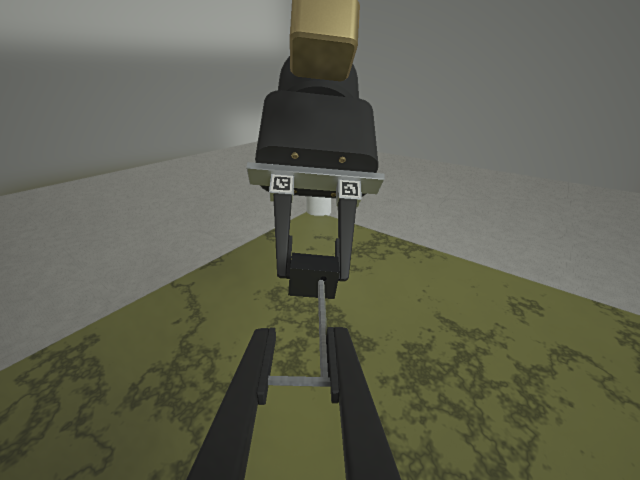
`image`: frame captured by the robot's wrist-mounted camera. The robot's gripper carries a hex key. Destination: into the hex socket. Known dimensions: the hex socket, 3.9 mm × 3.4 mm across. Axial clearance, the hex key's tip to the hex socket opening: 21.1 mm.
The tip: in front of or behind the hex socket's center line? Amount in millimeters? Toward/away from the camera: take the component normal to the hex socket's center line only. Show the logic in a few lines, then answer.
Tip at (320,281), hex socket at (323,279)
Gap along the axis ≈ 21.1 mm
Pushed straight in, it lands at (320,257)
Its miss has a component of 21.8 px toward the viewer
Scale that way ≈ 1.34 px/mm
Offset = 21.8 / 1.34 = 16.3 mm
Final answer: 16.3 mm in front

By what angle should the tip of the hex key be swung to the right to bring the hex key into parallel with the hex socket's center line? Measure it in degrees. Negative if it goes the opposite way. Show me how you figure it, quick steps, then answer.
Tip at (320,281)
50 mm back along its center line: (324,368)
If it were straight, that would be at (322,373)
The difference has a component of 2.4 px to the right
At about 2.79 px/mm, that's 2.4 / 2.79 = 0.9 mm
Its rear end leans asin(0.9 / 50) = 1° that way, so its tip points to the left
Final answer: 1

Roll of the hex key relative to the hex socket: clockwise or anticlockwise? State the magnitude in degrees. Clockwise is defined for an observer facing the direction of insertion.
Can't tell exactly from this view: probably between 36° clockwise and 20° anticlockwise. I'd look again from closer, or from another side.

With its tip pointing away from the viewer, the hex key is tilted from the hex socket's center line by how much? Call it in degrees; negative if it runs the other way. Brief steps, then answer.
If it were straight, the hex key would be seen about 41° from end-on
It's seen about 38° from end-on
Its rear end leans 41 - 38 = 3° toward the viewer, so its tip points away from the viewer
Final answer: 3
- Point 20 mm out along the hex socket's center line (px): (324,303)
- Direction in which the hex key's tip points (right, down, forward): [-0.02, -0.49, 0.87]
